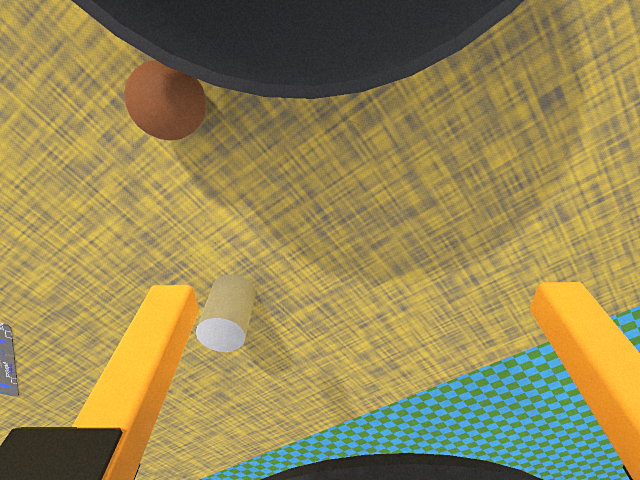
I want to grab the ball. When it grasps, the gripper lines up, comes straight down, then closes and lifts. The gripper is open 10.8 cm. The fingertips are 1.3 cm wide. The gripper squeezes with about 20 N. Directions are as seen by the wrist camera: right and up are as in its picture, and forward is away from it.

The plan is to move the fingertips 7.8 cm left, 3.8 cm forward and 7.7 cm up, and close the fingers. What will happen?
It's held firmly, and lifts cleanly.

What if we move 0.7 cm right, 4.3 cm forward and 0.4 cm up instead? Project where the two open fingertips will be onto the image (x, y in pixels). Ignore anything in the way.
(243, 273) and (492, 271)

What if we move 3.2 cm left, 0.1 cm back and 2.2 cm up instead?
(98, 230) and (431, 226)
